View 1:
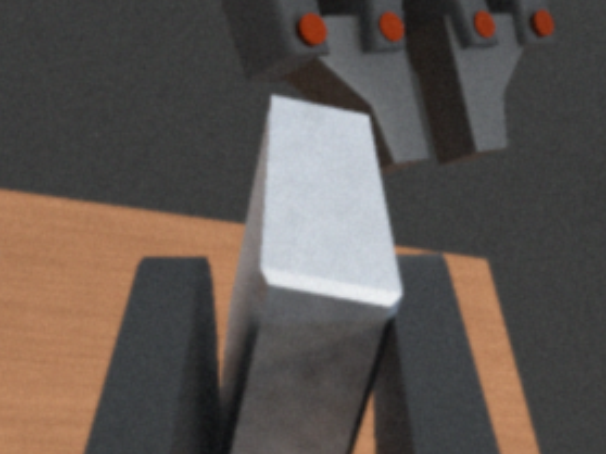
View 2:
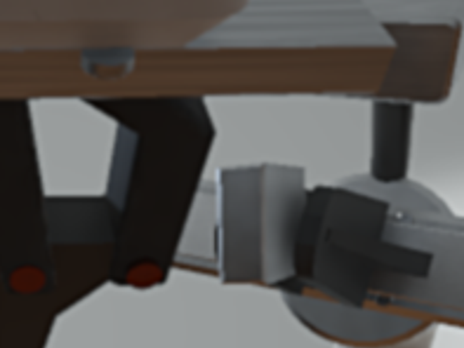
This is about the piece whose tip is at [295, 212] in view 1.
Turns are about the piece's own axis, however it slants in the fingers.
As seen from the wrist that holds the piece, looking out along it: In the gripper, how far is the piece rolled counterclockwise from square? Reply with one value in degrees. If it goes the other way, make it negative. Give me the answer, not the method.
-13
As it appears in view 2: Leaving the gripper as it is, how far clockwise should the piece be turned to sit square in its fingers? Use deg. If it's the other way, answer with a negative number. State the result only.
13
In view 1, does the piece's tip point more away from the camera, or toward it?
Away
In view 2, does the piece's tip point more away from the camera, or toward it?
Toward
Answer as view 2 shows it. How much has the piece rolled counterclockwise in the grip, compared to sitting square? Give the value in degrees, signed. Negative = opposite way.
13
